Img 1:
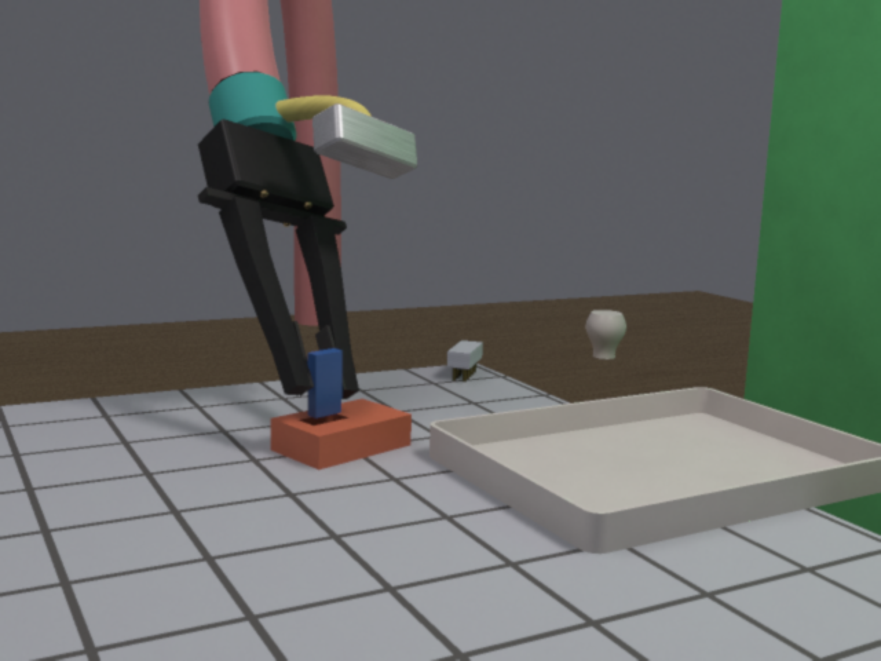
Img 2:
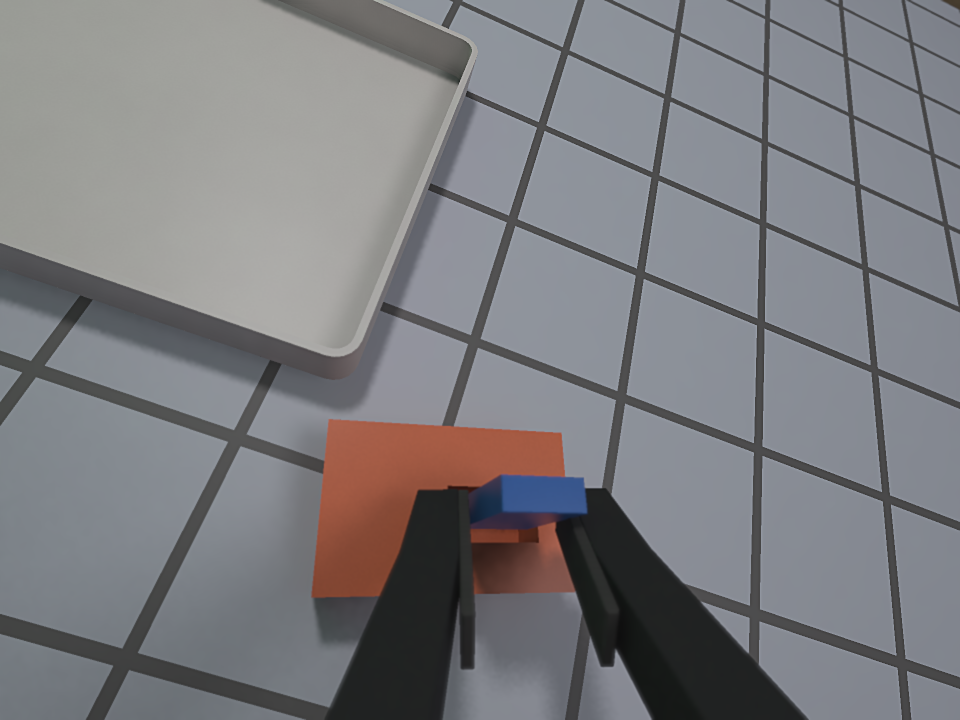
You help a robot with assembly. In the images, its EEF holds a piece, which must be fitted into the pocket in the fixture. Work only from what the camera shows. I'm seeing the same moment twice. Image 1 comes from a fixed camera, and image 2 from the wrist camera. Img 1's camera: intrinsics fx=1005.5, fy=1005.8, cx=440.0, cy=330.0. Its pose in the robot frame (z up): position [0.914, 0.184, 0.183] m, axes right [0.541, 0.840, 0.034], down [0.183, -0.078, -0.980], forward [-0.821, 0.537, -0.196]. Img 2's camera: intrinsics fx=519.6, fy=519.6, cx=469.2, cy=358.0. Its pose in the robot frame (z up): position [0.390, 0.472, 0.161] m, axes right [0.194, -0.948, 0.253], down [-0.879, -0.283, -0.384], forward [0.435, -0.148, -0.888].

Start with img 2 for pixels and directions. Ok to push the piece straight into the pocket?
Yes. It's lined up and straight, so slide it straight in.
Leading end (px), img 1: [324, 414]
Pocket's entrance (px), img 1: [323, 418]
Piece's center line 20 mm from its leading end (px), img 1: [324, 380]
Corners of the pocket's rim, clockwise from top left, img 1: [297, 420], [333, 412], [349, 417], [313, 426]
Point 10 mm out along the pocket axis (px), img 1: [323, 402]
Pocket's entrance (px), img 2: [493, 514]
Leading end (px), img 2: [492, 514]
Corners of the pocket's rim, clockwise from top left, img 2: [447, 485], [535, 488], [539, 542], [447, 542]
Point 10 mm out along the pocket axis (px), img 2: [504, 509]
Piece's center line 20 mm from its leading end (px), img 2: [517, 504]
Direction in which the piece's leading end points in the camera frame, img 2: [-0.26, 0.38, 0.89]
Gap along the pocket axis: 0.27 cm
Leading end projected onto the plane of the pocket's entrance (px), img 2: [490, 515]
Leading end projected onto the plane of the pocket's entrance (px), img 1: [324, 418]
